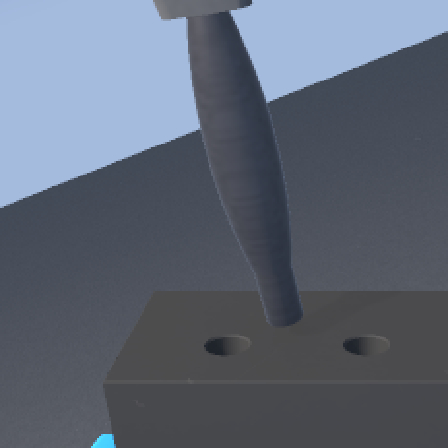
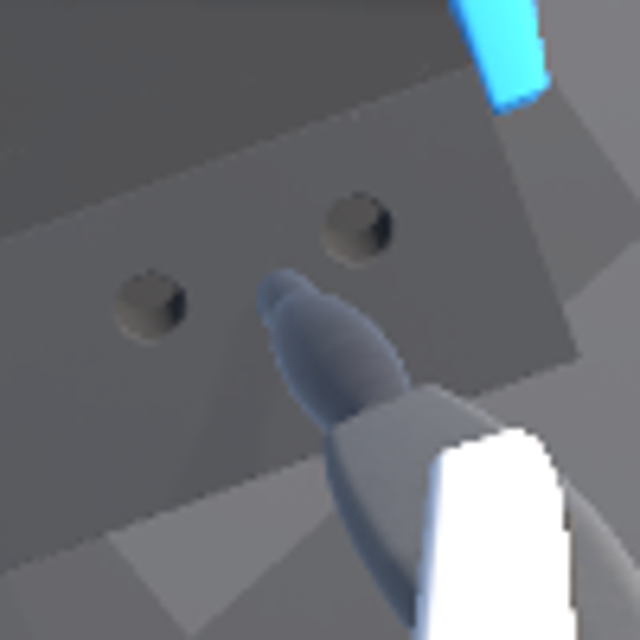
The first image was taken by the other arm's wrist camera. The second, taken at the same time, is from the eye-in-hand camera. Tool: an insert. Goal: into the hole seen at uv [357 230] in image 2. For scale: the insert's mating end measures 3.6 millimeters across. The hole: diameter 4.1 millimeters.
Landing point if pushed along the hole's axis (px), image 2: [280, 283]

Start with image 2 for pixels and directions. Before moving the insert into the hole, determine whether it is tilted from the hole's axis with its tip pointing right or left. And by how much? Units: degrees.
Left, 8 degrees

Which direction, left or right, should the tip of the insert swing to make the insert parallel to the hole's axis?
Right

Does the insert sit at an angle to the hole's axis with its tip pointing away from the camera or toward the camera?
Away

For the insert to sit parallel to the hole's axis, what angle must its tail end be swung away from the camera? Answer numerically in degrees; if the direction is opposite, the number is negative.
6
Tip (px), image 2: [283, 297]
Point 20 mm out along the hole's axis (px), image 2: [399, 364]
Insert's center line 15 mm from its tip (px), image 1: [246, 165]
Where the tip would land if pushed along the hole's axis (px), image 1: [286, 337]
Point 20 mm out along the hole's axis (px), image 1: [203, 128]
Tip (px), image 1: [285, 317]

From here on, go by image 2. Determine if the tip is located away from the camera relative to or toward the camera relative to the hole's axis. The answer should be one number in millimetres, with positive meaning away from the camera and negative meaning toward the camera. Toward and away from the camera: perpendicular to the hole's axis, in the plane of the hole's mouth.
2

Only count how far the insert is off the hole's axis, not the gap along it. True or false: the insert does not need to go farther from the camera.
True

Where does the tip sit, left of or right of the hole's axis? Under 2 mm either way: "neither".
Left
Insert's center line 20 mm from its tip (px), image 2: [355, 388]
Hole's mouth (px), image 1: [227, 344]

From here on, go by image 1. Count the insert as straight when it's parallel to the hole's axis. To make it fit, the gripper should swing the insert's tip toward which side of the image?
Left
